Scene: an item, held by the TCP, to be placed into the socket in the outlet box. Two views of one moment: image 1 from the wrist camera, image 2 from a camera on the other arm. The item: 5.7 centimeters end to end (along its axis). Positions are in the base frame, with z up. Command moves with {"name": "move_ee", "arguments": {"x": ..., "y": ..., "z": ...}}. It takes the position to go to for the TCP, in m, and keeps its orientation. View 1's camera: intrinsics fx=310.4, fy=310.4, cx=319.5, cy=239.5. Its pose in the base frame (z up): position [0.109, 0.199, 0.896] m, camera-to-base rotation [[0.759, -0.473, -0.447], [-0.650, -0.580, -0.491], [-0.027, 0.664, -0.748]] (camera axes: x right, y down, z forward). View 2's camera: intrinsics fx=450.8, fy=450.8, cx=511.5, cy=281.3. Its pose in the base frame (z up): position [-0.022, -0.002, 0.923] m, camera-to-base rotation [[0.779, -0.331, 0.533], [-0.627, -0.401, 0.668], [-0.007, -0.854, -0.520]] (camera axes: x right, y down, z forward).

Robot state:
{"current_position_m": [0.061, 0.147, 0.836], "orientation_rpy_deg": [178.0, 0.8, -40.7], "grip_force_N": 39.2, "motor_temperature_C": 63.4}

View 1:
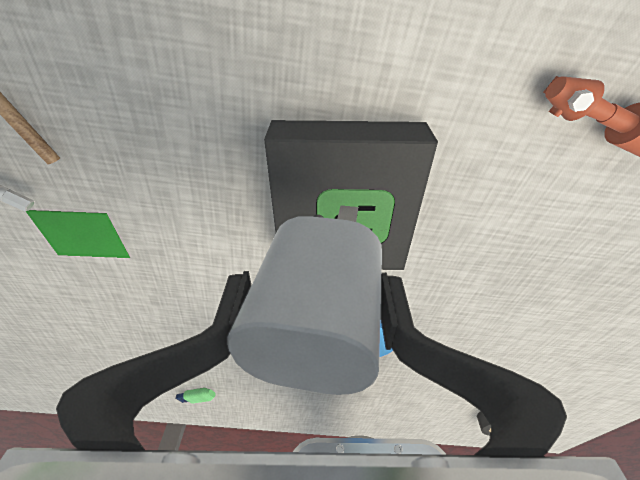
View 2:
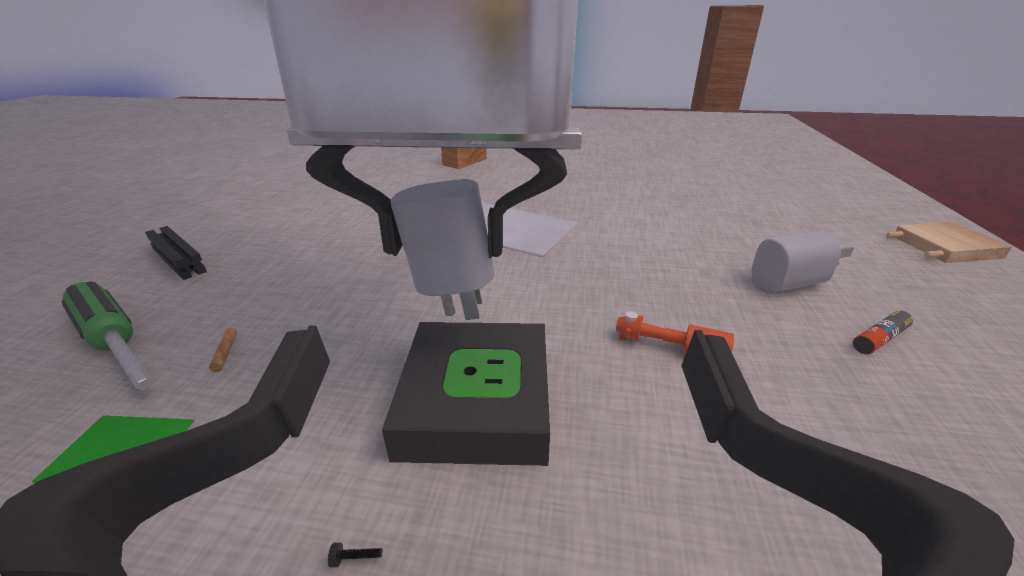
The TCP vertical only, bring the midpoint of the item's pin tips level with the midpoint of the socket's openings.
{"name": "move_ee", "arguments": {"x": 0.061, "y": 0.147, "z": 0.815}}
